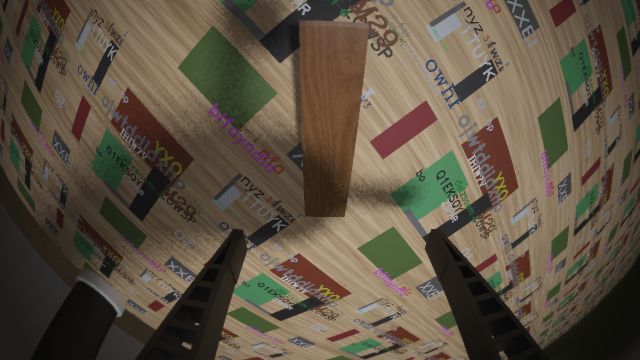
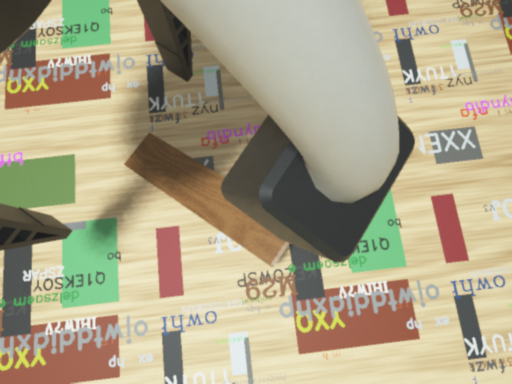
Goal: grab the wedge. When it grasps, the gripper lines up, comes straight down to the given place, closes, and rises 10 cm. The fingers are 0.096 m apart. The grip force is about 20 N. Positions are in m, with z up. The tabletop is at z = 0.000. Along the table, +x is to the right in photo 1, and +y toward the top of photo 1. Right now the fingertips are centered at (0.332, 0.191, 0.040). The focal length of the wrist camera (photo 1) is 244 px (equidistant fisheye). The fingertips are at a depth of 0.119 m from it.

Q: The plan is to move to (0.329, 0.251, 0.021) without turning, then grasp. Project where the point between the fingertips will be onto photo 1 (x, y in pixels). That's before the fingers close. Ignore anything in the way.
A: (335, 114)

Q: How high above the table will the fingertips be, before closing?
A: 0.021 m

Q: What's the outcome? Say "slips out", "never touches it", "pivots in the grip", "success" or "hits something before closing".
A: success

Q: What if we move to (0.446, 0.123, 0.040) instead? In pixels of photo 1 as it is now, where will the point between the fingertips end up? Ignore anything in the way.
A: (475, 295)

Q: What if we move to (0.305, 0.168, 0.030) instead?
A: (290, 259)

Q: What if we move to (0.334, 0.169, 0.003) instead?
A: (337, 230)

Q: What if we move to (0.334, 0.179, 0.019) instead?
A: (338, 234)

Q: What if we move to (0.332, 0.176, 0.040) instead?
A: (337, 262)
